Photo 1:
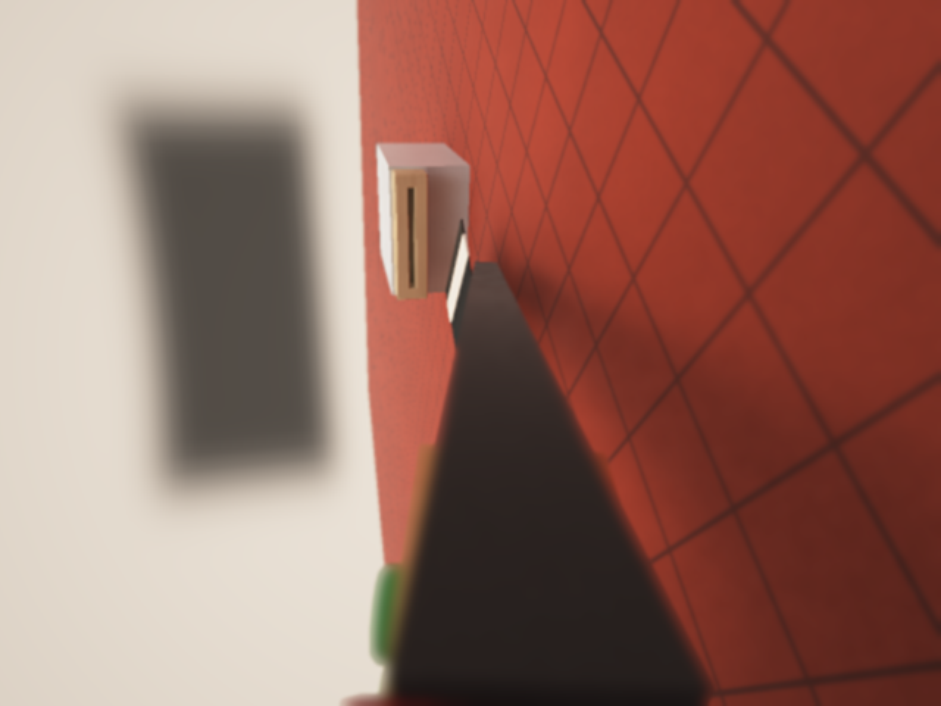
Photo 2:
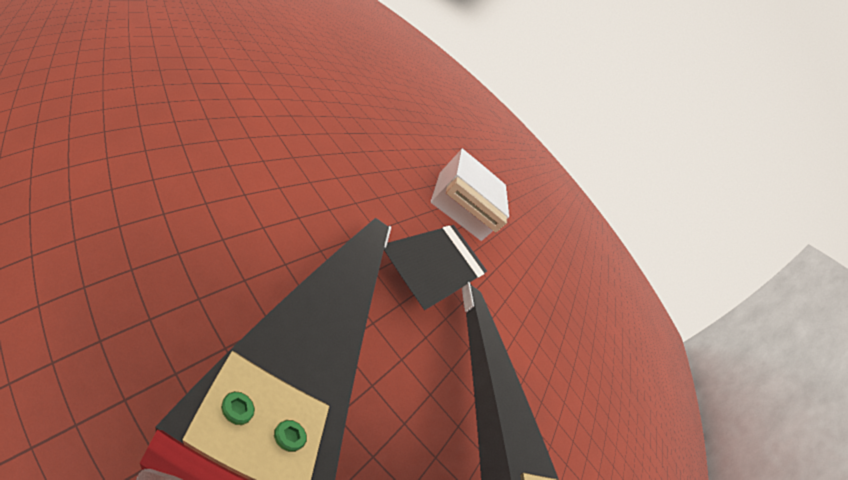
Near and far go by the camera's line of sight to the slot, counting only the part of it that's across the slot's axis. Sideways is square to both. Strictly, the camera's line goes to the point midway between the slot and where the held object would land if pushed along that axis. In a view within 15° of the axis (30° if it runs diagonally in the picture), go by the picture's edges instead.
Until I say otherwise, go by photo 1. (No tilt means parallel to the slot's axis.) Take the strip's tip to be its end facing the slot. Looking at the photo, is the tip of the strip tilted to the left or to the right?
To the right.
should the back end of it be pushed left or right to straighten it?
right
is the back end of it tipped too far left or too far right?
left
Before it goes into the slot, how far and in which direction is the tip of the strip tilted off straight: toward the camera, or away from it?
30° toward the camera
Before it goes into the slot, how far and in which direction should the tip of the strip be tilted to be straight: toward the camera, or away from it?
30° away from the camera
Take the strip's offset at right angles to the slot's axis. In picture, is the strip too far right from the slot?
Yes
